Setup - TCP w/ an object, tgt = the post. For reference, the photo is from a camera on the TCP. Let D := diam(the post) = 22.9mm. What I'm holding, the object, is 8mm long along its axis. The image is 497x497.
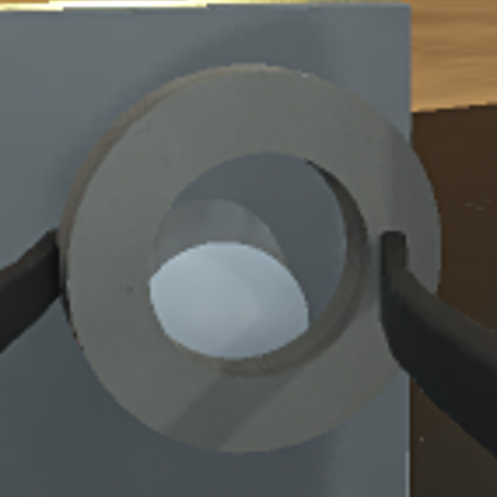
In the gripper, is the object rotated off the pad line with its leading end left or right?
Left

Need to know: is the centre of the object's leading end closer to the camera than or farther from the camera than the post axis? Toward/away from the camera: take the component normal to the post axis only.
Closer

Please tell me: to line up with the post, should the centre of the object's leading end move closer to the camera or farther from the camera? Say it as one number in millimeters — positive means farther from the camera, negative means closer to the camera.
10.2

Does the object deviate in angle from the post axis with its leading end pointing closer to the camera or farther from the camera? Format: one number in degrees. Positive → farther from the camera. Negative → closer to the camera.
-3

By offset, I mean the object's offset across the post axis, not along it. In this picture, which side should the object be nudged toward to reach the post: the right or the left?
It should be nudged toward the left.

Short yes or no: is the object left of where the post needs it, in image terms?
No

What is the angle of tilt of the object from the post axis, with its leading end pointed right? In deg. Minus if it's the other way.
-11

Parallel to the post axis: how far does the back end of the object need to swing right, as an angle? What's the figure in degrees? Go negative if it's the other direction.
-11

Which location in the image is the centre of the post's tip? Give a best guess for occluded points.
[222, 327]

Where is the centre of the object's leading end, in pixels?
[242, 252]

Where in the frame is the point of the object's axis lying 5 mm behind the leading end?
[254, 261]

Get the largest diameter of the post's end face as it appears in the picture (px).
173

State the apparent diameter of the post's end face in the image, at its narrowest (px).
164

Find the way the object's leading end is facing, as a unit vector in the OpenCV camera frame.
[-0.39, -0.15, 0.91]

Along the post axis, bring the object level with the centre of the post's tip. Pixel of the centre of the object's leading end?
[239, 243]

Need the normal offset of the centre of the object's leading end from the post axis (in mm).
11.5
